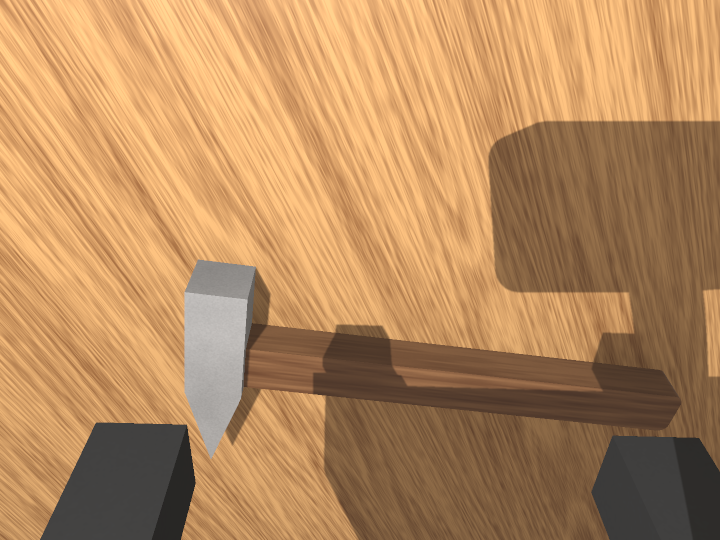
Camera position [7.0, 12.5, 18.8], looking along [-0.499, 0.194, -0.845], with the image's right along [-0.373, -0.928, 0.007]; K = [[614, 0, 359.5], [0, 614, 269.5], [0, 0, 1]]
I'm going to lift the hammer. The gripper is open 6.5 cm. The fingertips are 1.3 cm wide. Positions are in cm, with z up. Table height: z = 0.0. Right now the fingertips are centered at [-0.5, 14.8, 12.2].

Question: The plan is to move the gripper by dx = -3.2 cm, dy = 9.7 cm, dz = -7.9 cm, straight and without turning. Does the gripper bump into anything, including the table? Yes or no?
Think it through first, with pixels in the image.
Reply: Path of the gripper's tip: [398, 458] to [135, 404]
Height above the table: 12.2 cm to 4.2 cm
Nothing is in the way.
Answer: No

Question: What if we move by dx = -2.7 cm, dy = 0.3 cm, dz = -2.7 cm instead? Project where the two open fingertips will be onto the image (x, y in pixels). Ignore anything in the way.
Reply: [271, 439] and [567, 446]

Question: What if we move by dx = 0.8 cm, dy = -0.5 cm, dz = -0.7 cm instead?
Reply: [204, 377] and [609, 389]

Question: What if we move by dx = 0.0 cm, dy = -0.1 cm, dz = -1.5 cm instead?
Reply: [216, 385] and [579, 395]

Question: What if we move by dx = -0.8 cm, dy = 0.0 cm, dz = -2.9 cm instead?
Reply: [245, 367] and [560, 376]

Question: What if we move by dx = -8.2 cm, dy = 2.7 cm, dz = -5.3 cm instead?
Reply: [292, 509] and [503, 514]
